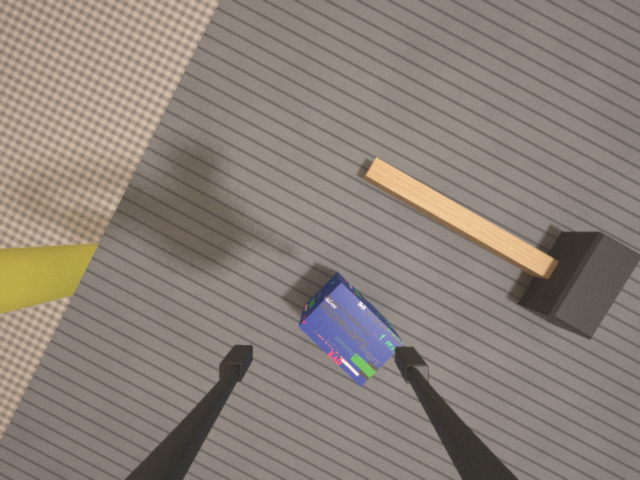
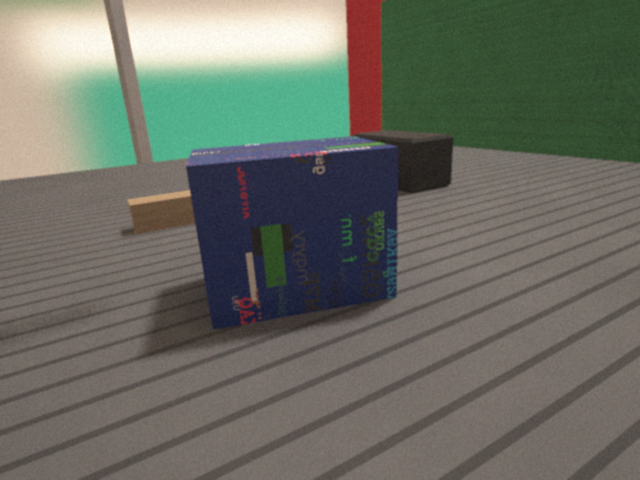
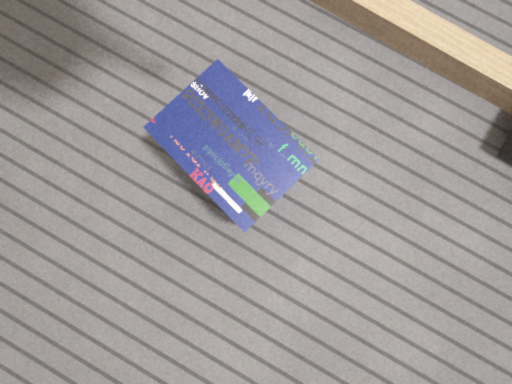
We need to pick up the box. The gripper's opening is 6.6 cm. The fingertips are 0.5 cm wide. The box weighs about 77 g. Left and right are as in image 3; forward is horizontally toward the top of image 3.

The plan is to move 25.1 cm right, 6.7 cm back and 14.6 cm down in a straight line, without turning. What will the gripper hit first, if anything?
Nothing
